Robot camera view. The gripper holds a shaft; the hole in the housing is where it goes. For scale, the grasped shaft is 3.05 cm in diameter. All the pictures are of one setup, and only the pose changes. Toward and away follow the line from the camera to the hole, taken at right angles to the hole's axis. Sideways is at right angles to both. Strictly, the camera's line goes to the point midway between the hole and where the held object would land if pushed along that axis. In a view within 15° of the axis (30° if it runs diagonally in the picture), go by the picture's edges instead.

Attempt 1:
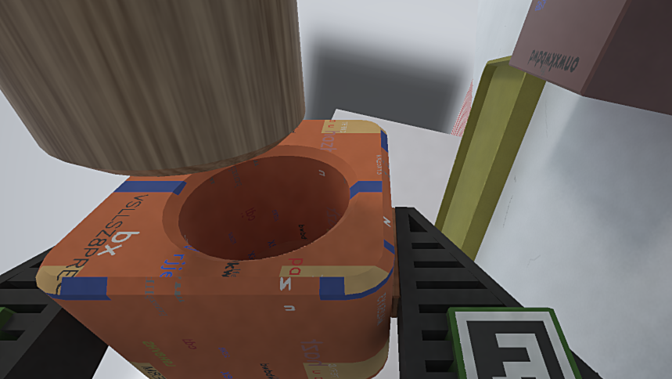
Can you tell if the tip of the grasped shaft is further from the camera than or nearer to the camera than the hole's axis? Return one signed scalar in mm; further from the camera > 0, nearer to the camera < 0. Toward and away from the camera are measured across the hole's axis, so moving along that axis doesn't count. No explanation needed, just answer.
-4.1
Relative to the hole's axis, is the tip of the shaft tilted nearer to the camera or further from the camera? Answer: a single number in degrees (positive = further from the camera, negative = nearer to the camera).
0
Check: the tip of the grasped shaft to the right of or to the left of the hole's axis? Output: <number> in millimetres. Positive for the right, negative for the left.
-7.1
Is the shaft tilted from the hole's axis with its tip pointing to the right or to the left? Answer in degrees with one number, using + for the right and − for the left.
-4
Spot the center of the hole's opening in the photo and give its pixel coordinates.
[266, 190]
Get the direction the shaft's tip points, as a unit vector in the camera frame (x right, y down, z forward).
[-0.07, 0.78, 0.62]

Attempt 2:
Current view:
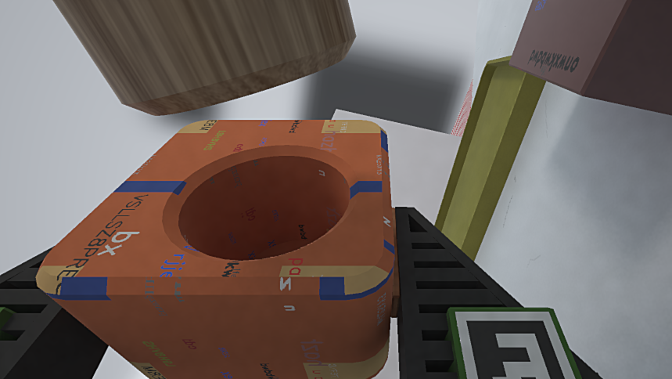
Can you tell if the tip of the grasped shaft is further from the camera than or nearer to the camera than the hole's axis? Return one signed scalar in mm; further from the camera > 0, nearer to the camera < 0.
-4.2
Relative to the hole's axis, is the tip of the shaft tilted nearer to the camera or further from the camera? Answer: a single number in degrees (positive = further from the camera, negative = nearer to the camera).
-12
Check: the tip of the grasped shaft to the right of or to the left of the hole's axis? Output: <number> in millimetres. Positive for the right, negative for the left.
2.5
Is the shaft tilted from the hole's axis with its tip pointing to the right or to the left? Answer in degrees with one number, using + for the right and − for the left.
9
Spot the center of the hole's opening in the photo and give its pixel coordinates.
[266, 190]
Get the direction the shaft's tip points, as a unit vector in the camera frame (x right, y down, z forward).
[0.22, 0.81, 0.53]

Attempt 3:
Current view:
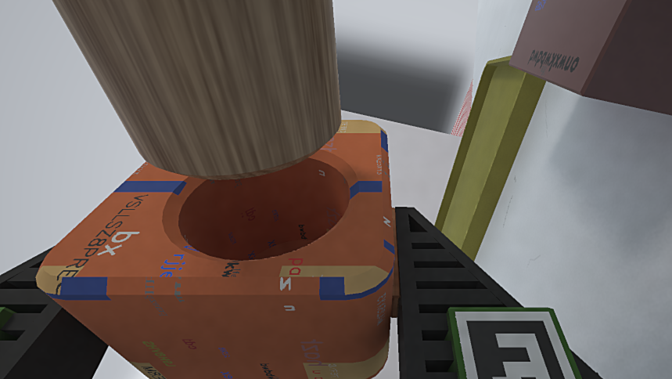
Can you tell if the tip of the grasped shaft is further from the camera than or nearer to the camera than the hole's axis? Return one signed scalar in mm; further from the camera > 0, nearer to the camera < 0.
0.0
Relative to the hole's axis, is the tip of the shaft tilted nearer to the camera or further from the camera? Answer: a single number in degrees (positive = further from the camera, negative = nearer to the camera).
0
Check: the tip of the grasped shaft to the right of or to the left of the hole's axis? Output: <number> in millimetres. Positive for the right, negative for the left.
0.0
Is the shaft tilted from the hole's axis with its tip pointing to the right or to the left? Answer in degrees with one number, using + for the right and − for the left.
0
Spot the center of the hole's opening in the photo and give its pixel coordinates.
[266, 190]
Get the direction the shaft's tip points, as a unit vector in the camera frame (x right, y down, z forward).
[0.00, 0.76, 0.65]
